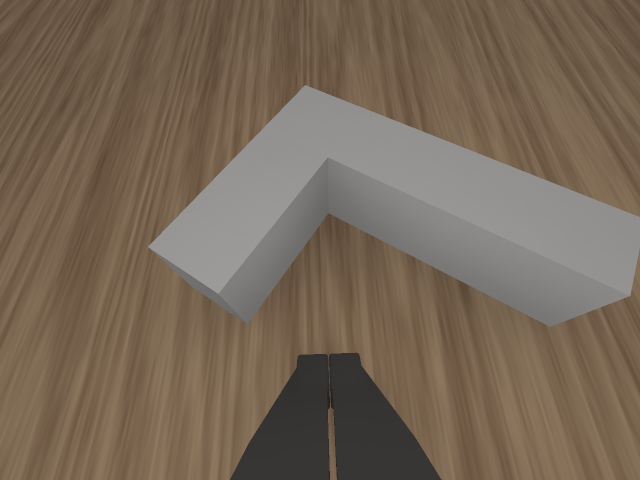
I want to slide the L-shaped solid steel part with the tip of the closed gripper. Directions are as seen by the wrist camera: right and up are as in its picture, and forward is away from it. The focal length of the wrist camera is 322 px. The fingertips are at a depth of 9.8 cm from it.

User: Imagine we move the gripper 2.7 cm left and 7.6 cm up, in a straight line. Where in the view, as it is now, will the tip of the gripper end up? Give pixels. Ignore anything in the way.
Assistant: [239, 112]

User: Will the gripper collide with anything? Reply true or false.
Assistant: true
